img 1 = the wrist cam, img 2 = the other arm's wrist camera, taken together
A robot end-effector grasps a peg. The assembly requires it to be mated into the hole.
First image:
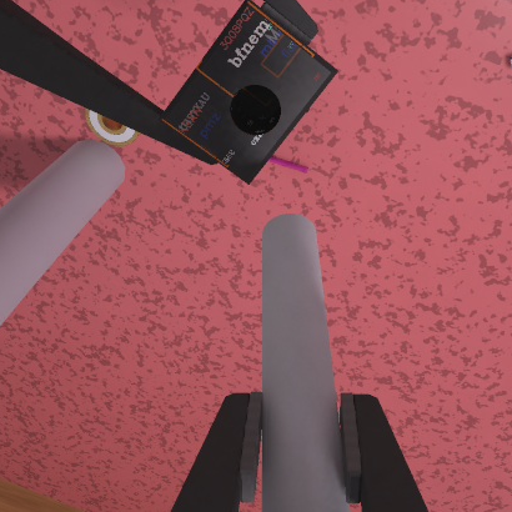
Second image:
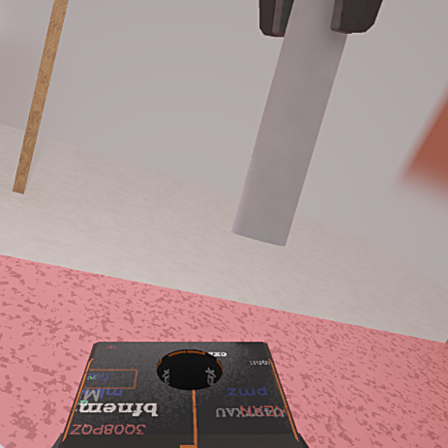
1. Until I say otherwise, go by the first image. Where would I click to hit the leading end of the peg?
(289, 234)
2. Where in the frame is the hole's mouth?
(255, 110)
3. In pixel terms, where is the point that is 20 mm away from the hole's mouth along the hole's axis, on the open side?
(251, 122)
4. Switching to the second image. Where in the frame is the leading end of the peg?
(257, 238)
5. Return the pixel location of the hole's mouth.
(189, 368)
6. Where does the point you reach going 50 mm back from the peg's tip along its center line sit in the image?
(314, 39)
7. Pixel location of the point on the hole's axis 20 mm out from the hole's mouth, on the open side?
(190, 286)
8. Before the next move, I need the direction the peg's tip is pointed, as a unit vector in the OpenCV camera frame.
[-0.25, 0.96, 0.15]
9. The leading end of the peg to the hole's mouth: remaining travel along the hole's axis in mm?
21.2 mm
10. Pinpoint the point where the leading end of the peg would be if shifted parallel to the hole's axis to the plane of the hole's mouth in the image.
(252, 310)
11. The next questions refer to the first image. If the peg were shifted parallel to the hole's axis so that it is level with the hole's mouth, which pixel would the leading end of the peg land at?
(288, 208)
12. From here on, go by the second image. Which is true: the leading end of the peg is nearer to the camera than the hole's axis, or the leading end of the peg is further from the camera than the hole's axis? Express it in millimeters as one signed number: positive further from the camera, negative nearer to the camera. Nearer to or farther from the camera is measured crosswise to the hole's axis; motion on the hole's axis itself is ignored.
28.0
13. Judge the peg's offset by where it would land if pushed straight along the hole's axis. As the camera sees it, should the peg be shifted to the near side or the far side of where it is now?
the near side
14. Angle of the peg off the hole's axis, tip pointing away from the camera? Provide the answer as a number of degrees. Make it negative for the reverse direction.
-15
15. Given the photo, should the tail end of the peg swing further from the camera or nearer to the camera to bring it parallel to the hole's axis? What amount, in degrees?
nearer, 15°
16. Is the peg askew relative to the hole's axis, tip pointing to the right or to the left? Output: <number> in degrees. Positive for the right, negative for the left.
-13
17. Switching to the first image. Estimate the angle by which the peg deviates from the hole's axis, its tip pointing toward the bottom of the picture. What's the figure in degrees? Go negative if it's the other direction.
-20
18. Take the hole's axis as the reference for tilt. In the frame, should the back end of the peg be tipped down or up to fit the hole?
up
